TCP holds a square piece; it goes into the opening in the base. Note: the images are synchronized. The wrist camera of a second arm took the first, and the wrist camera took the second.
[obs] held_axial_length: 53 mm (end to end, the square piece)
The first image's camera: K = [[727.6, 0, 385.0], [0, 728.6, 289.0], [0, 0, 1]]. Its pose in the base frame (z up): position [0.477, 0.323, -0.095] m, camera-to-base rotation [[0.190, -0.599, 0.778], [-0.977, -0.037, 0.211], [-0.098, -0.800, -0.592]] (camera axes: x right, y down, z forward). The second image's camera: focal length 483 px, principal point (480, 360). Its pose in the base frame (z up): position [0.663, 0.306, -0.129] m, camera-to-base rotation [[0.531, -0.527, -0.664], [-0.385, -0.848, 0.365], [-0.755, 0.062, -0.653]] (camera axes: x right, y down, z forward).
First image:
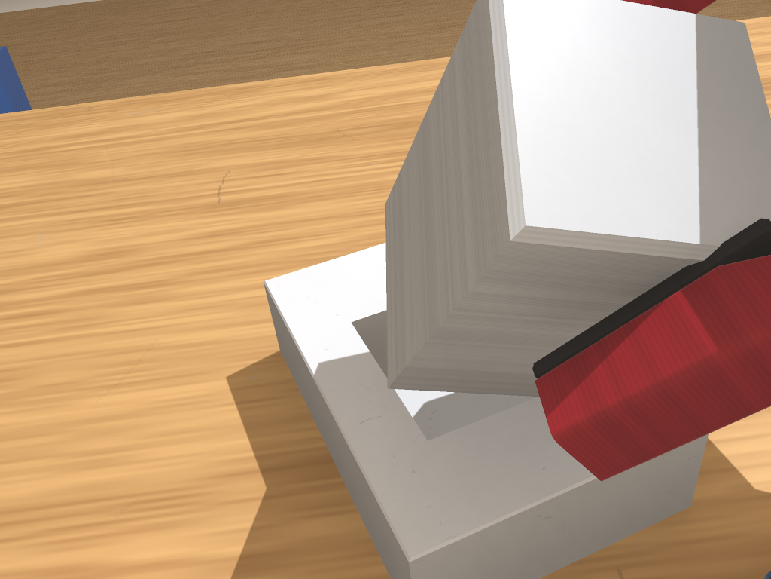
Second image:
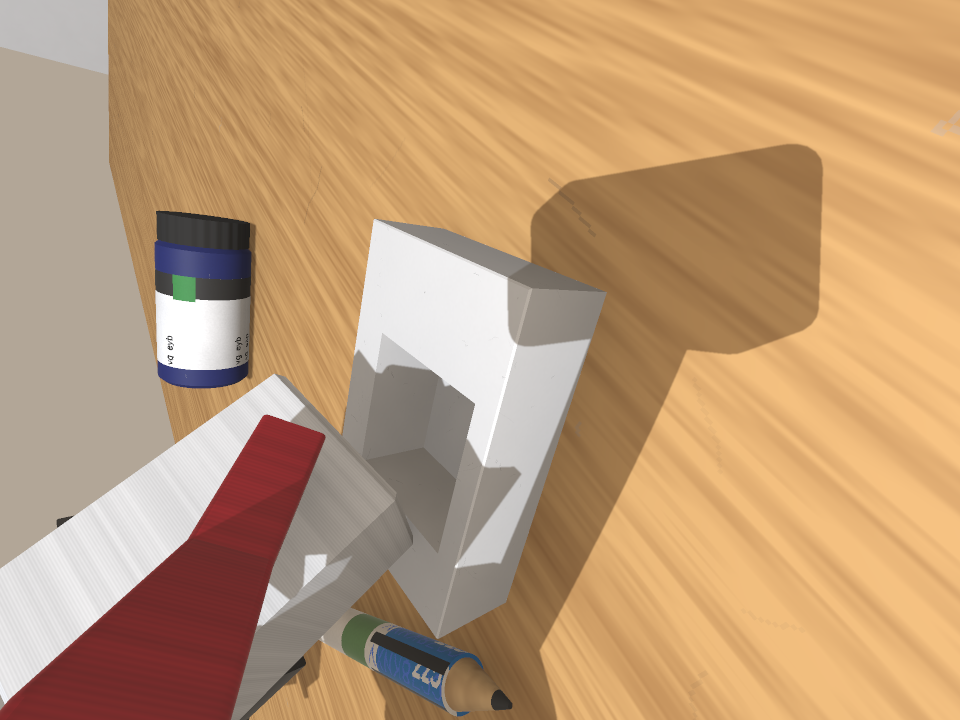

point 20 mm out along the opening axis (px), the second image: (317, 455)

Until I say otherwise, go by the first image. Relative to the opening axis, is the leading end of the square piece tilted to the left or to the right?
left

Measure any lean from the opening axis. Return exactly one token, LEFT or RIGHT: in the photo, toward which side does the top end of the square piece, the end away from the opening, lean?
RIGHT
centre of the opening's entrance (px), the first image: (471, 344)
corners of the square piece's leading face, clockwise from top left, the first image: (390, 213), (553, 230), (572, 393), (392, 383)
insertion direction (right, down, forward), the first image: [0.10, 0.80, 0.59]
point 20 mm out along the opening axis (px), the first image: (467, 253)
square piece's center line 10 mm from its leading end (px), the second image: (312, 498)
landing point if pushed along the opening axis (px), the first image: (480, 354)

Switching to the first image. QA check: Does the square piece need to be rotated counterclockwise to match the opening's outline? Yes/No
Yes

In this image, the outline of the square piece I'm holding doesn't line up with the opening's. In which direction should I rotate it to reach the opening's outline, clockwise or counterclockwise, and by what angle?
Counterclockwise, 20.6°.
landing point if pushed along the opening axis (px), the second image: (406, 450)
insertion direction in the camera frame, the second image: [0.75, -0.06, 0.65]

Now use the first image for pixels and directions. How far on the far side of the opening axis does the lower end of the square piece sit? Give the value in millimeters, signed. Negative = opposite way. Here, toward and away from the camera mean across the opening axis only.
-2.9
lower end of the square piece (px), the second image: (354, 462)
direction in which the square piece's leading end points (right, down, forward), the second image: [0.69, -0.60, 0.40]

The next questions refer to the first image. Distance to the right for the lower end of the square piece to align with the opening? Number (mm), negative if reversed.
-1.7

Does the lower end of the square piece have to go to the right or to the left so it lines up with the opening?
left

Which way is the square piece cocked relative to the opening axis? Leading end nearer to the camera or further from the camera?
further

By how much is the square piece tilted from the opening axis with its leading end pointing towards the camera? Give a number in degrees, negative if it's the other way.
-29.1
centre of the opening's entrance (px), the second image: (408, 437)
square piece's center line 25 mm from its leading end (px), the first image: (539, 233)
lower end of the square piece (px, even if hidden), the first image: (479, 301)

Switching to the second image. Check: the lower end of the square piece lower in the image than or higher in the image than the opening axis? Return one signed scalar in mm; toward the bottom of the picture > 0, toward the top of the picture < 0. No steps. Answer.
2.8
